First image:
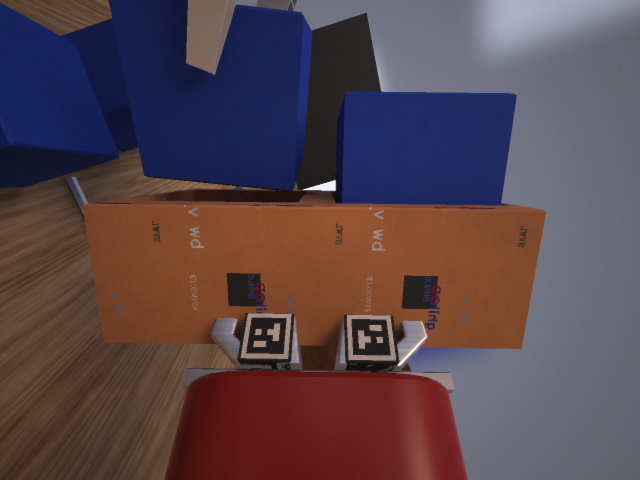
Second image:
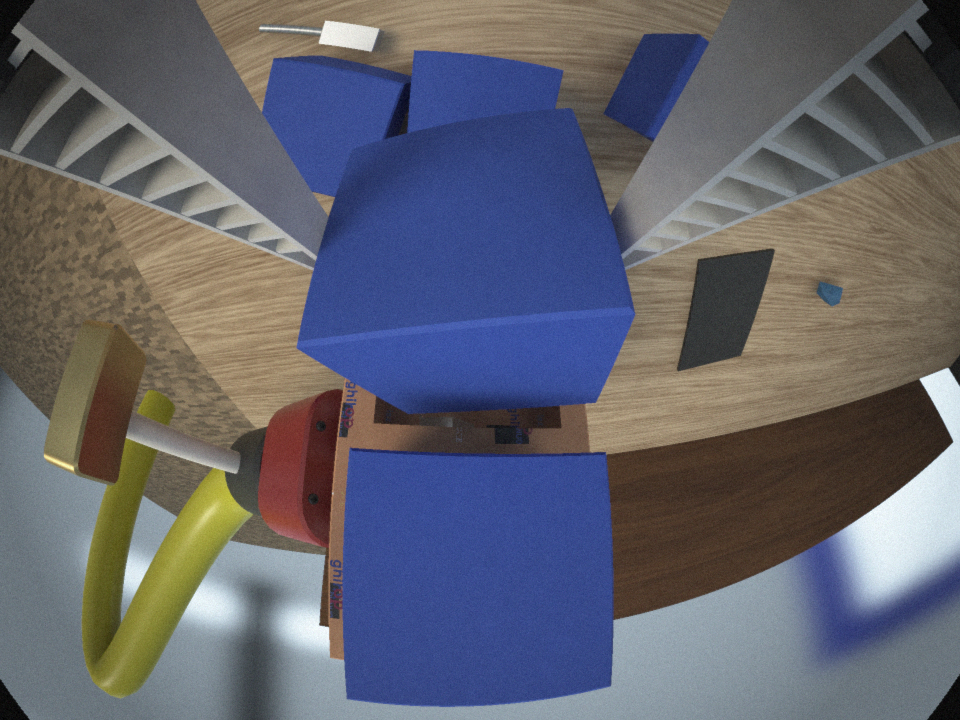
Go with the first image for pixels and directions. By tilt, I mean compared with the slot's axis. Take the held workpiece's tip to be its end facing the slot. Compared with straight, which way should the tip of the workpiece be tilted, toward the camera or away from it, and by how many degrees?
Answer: Toward the camera, 18°

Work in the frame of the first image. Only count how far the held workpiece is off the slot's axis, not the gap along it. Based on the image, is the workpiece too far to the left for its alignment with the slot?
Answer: No

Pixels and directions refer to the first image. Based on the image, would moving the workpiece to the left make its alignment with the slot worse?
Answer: No

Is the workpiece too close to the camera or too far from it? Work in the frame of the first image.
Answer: Too far

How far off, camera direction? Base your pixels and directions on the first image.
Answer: 7 mm too far from the camera.

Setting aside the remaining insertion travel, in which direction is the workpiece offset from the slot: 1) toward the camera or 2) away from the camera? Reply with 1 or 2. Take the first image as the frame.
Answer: 2
